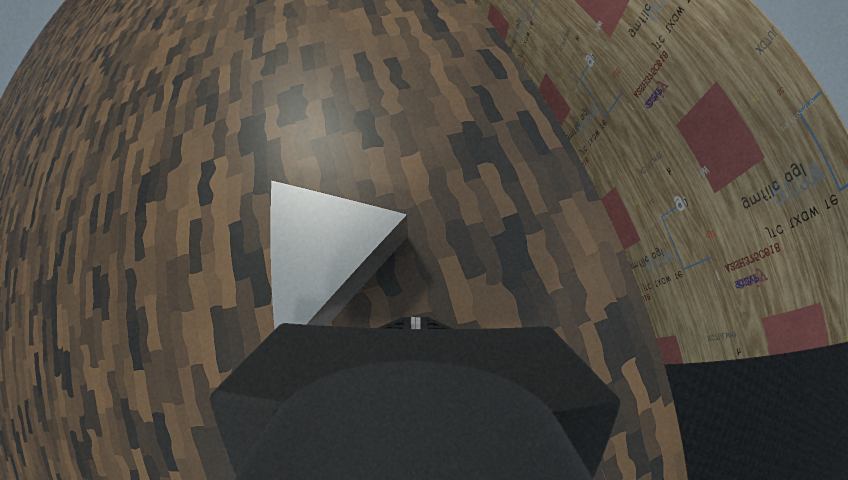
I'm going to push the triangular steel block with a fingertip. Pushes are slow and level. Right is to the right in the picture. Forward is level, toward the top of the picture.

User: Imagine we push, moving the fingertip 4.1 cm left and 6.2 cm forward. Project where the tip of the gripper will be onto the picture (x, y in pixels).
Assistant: (342, 204)

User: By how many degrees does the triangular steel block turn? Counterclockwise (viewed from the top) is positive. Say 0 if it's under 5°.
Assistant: 40
